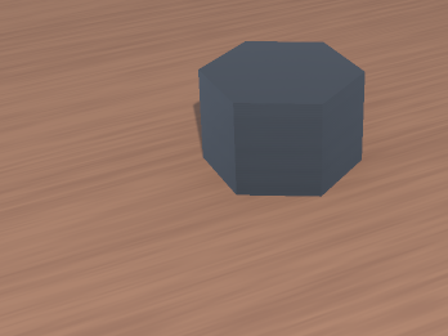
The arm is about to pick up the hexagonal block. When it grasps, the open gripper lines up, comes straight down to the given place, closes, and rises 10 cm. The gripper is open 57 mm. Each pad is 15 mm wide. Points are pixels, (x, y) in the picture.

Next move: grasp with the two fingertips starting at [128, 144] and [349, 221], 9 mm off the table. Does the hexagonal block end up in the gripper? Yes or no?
No
